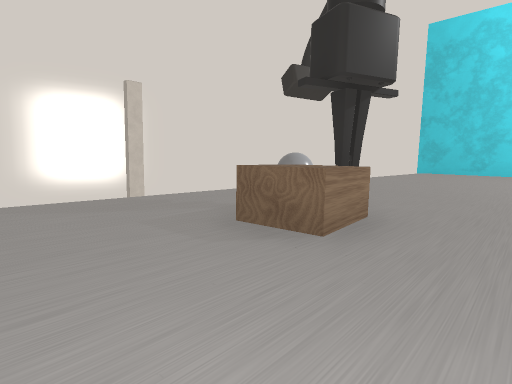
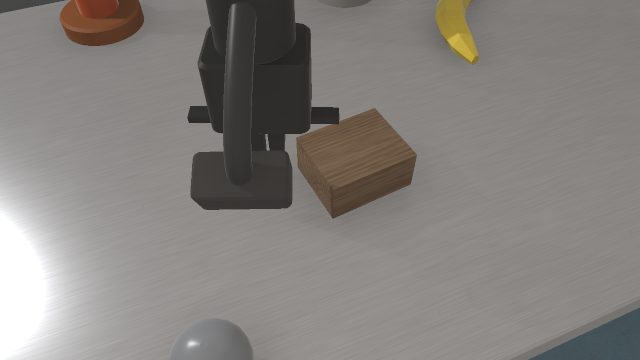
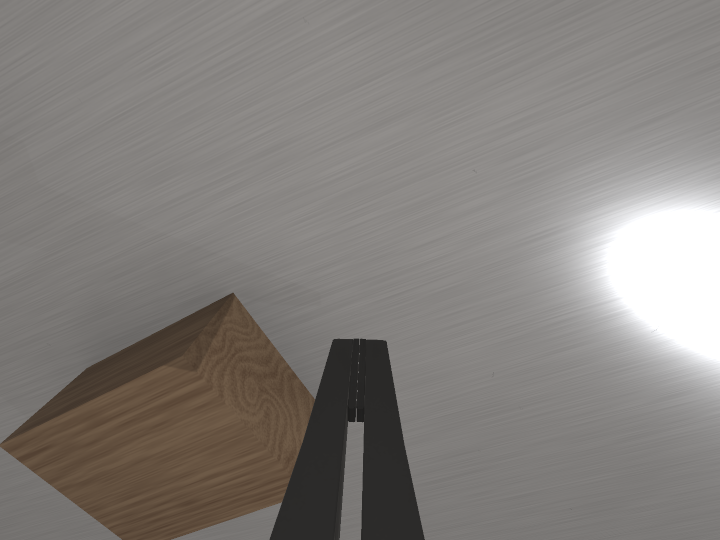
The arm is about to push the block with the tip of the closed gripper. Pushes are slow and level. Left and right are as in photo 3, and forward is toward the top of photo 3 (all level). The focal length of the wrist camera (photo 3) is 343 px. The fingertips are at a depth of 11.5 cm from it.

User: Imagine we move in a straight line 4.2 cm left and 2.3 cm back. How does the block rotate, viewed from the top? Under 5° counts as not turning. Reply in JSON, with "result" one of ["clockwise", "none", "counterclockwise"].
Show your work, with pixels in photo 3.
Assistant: The push goes from [359, 344] to [245, 393].
In photo 3, it goes mostly left.
The center of mass is at [184, 423]. Projected to the push's height, it's at [187, 419].
The push's line passes through the center of mass.
Pushing left, through the center of mass, slides it with almost no turn.
Answer: {"result": "none"}
